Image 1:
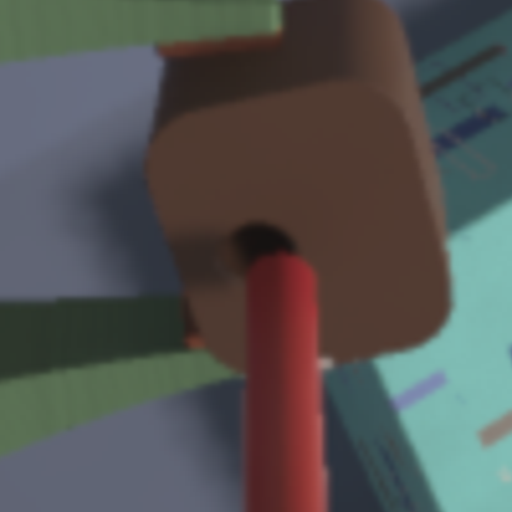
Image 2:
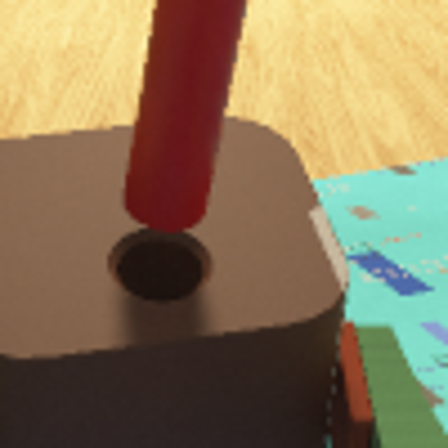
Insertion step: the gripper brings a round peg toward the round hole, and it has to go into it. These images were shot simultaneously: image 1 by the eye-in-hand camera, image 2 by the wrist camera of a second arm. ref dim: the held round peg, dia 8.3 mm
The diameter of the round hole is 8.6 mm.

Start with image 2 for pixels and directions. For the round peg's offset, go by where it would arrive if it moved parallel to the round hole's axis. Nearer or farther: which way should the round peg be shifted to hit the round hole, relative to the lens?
Nearer
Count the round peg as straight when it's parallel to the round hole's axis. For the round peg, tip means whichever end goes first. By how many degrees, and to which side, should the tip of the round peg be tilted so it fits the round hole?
6.2° to the right
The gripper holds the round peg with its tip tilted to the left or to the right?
The tip is tilted to the left.
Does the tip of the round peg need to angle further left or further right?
Further right
